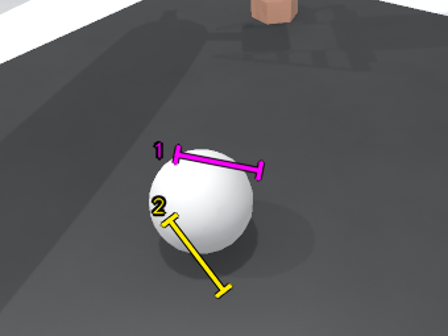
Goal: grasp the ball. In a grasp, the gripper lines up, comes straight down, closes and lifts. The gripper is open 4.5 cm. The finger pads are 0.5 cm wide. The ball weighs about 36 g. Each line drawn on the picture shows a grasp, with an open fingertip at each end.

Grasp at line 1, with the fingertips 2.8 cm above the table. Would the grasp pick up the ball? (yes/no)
no
